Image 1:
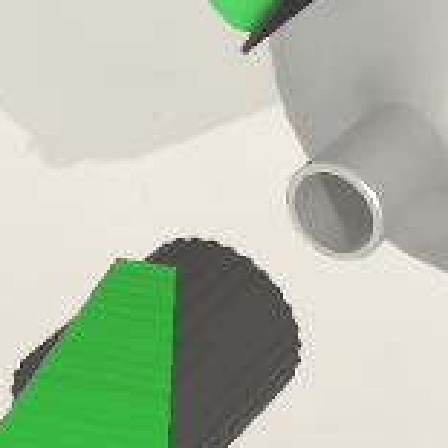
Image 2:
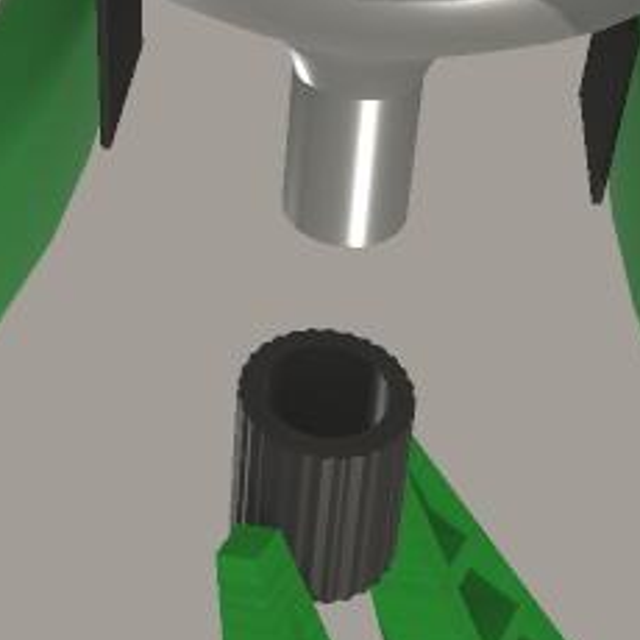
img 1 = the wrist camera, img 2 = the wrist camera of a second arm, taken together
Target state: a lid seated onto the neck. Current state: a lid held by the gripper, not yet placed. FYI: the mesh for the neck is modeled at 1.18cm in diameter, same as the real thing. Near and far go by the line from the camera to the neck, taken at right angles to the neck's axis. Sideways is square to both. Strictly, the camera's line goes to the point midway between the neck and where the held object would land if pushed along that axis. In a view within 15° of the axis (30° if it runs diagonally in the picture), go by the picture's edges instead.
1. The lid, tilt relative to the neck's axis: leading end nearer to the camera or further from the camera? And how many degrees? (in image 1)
0 deg
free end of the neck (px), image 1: (333, 213)
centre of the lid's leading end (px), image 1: (219, 319)
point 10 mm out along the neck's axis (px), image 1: (285, 258)
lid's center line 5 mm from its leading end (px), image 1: (190, 347)
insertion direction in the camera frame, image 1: [0.44, -0.47, 0.77]
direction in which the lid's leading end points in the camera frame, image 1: [0.44, -0.47, 0.77]
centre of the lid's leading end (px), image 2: (326, 390)
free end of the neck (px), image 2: (344, 208)
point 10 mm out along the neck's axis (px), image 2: (336, 293)
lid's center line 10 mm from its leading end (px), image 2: (319, 463)
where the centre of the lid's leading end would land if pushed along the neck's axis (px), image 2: (344, 208)
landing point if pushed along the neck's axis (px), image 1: (333, 213)
